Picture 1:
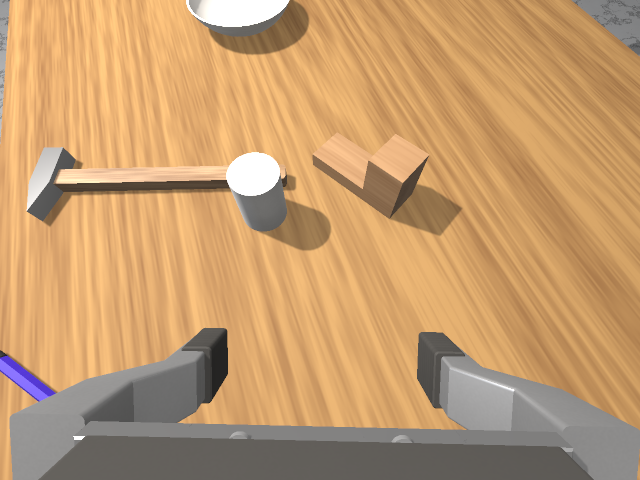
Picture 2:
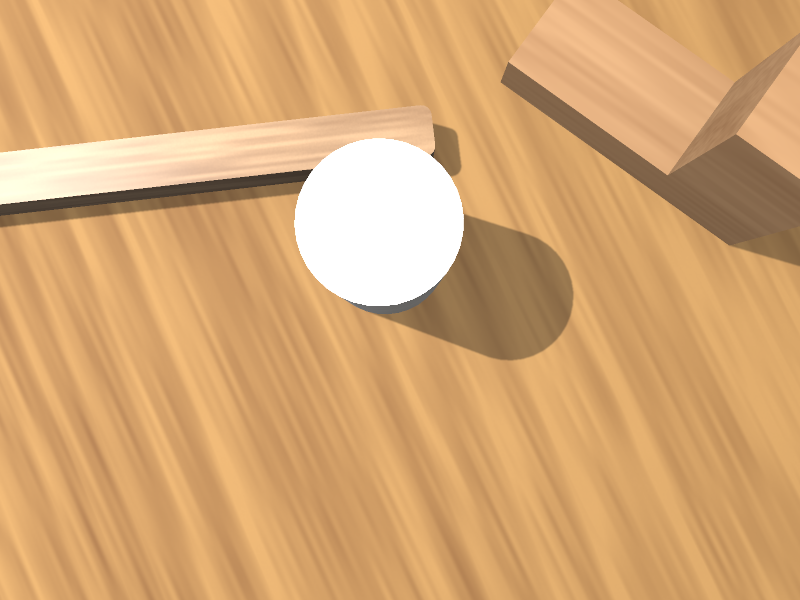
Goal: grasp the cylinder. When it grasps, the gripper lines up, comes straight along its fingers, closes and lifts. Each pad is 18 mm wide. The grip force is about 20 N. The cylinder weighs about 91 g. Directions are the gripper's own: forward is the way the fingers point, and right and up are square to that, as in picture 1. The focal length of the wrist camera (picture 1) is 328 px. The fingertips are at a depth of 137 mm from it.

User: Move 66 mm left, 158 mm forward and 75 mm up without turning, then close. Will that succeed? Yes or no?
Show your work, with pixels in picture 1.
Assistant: Open fingertips: (206, 193) and (295, 195)
Their height above the table: 45 mm
Way in: clear.
The fingers overlap it by 23 mm from their tips.
Width at the pads: 44 mm
Once gripped, the pads press on it about 5° from head-on.
Weight: about 91 g
Center of mass: (259, 194)
The pads can hold that.
Answer: Yes

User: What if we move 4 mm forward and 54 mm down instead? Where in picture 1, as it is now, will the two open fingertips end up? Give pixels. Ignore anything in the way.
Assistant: (231, 466) and (410, 471)

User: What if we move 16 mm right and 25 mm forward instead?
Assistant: (274, 331) and (434, 334)
